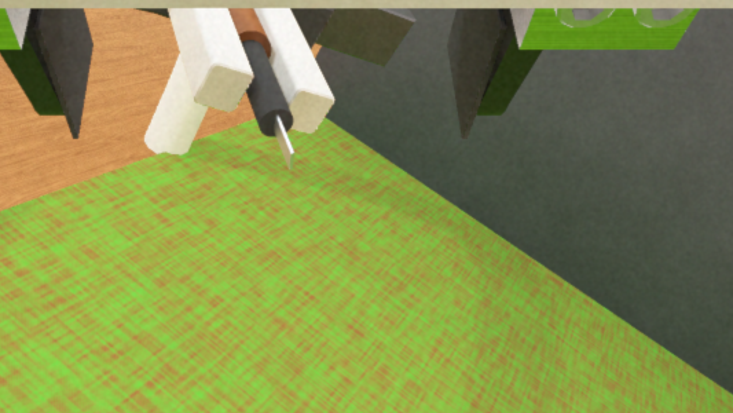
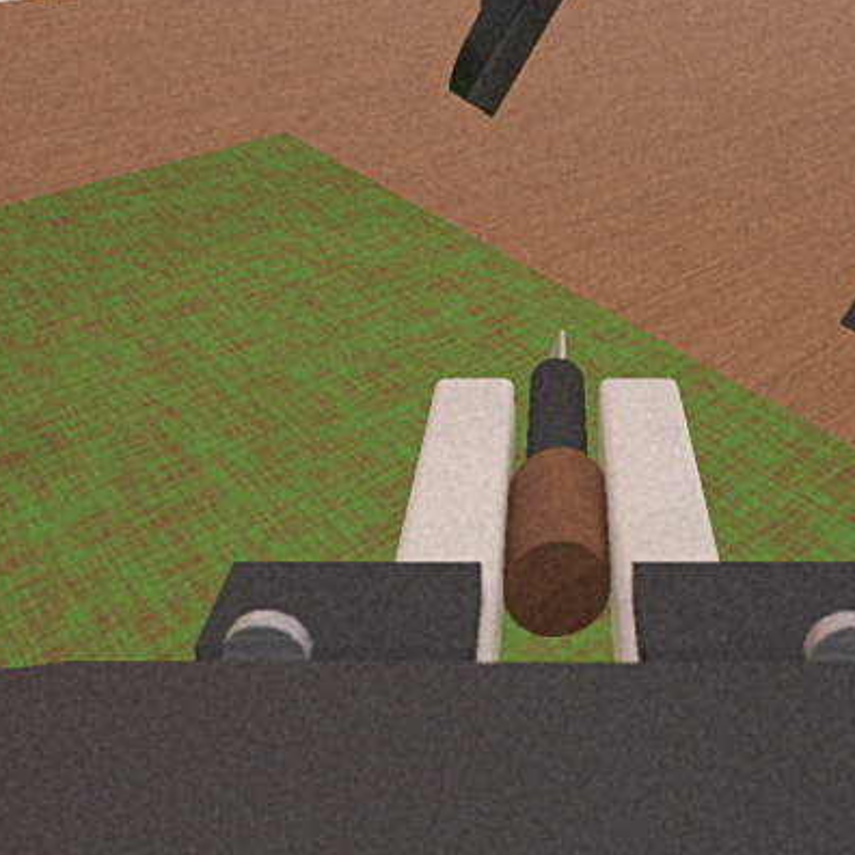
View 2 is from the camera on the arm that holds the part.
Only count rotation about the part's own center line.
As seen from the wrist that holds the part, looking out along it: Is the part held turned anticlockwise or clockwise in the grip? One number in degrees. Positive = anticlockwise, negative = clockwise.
-24
